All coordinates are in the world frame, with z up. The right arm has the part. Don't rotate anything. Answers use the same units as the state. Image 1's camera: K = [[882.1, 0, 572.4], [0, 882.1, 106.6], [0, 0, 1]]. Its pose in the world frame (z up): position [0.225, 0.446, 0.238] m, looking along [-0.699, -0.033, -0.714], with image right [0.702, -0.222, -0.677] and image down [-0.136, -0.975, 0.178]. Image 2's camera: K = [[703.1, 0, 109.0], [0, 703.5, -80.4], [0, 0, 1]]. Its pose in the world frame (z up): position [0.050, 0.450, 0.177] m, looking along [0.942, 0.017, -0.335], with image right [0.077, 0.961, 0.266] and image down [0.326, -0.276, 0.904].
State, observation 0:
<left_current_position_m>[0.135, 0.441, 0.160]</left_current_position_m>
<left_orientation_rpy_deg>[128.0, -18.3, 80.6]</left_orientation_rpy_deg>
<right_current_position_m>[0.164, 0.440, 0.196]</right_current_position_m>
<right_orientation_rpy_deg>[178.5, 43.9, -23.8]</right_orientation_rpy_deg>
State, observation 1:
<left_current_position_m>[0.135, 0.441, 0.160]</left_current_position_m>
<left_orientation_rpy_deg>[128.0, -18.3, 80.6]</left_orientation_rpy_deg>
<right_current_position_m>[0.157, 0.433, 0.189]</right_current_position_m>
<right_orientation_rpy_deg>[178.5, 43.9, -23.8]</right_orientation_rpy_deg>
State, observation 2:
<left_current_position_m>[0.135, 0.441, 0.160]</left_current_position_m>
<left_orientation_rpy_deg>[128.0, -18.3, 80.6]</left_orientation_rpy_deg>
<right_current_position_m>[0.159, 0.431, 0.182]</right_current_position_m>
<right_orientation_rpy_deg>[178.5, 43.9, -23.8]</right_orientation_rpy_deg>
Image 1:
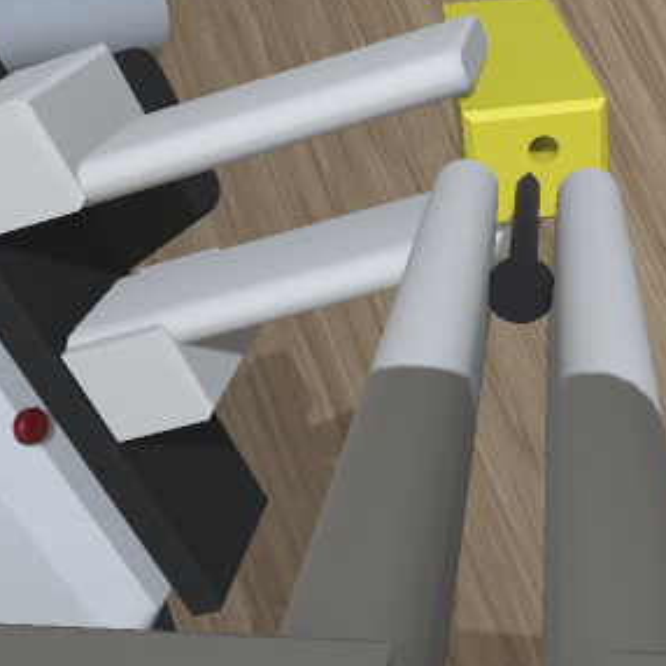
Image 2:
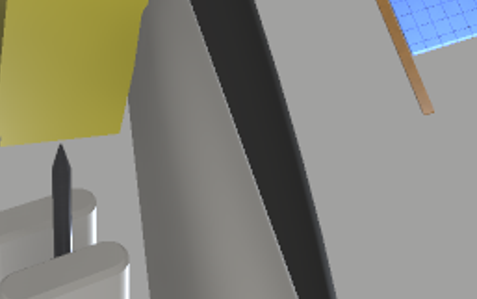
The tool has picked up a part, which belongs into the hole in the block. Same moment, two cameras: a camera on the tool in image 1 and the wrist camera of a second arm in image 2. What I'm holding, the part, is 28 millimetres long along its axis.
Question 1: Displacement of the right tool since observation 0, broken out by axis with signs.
[-0.005, -0.009, -0.014]
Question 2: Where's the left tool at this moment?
[0.135, 0.441, 0.160]
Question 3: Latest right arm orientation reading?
[178.5, 43.9, -23.8]
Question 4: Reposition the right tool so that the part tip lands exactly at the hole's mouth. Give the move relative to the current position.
[-0.004, 0.002, -0.006]
